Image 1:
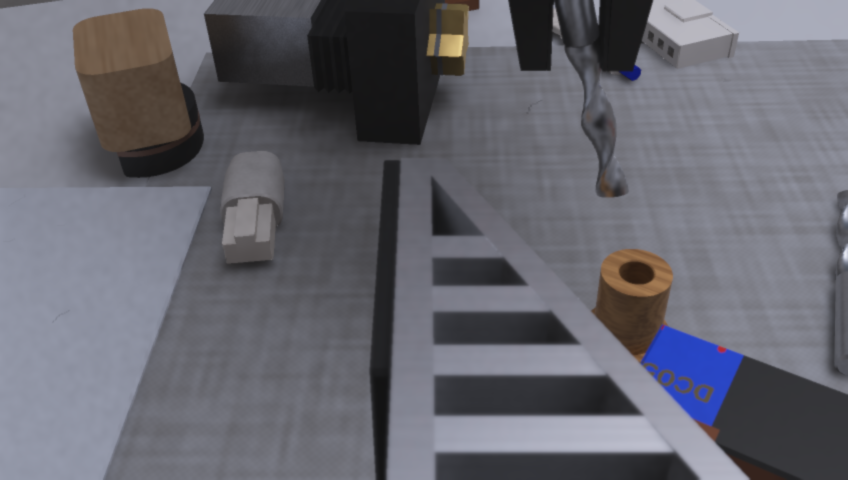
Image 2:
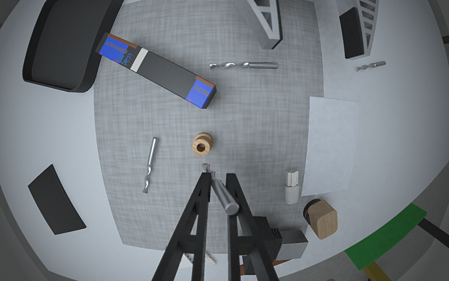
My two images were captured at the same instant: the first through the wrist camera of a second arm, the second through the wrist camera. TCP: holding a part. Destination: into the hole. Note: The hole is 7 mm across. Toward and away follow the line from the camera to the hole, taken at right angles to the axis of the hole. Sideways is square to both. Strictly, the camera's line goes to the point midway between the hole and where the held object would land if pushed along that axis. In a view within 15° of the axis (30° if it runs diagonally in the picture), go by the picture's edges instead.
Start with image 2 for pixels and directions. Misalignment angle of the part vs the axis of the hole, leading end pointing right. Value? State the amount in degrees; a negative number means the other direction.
-14.1

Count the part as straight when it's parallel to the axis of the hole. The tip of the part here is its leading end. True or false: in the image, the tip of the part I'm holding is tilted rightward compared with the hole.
False

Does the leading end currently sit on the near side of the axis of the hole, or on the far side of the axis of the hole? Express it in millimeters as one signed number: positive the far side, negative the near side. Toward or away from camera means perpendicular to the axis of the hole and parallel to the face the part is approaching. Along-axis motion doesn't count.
8.5

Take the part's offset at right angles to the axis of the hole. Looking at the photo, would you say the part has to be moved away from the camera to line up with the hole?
No
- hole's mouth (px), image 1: [636, 271]
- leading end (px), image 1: [612, 192]
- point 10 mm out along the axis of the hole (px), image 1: [643, 233]
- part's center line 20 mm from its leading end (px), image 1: [595, 110]
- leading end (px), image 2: [205, 165]
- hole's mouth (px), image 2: [200, 147]
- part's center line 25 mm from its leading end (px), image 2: [212, 177]
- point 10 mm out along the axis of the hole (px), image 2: [199, 150]
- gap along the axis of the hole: 11.6 mm
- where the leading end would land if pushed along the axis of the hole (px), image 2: [206, 160]
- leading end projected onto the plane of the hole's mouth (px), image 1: [606, 237]

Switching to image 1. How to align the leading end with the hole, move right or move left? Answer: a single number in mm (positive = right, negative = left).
7.0

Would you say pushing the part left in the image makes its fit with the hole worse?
Yes
